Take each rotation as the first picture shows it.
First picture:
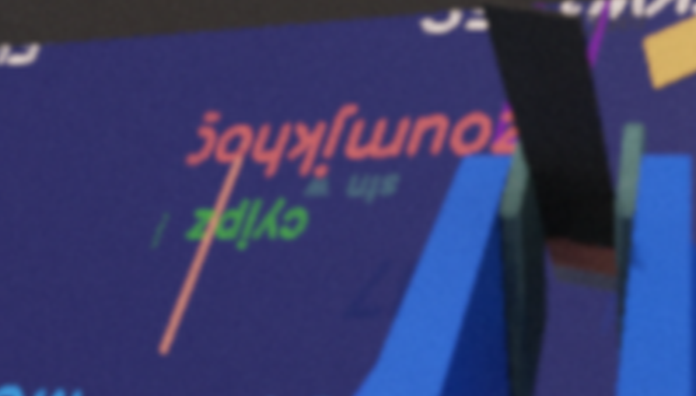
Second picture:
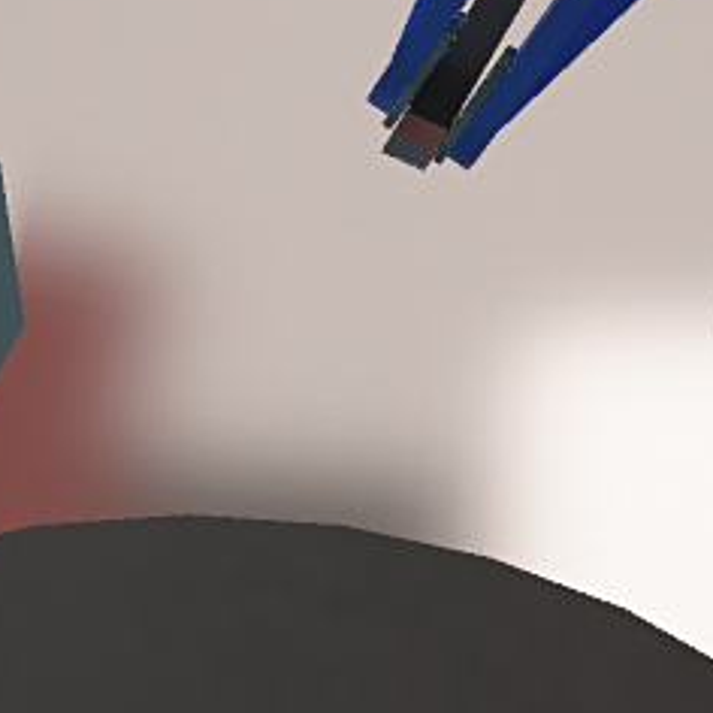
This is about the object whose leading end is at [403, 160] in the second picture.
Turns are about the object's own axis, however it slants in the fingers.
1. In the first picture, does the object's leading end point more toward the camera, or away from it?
Away
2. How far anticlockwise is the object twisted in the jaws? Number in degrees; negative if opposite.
-12
